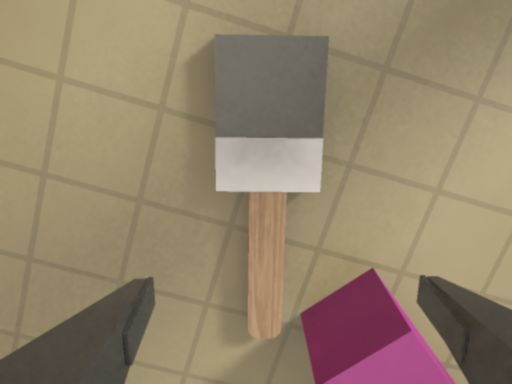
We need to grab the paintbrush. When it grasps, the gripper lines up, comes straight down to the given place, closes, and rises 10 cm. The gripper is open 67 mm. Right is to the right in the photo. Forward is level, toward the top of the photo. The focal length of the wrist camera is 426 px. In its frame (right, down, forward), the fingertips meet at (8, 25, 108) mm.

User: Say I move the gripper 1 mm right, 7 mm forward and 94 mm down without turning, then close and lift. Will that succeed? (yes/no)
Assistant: no

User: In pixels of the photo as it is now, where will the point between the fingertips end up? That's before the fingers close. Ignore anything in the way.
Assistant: (270, 173)

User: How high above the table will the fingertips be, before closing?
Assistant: 19 mm

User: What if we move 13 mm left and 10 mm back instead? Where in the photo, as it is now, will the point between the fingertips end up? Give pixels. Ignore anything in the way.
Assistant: (234, 323)

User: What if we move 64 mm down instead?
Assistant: (271, 207)

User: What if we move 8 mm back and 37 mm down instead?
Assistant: (276, 255)
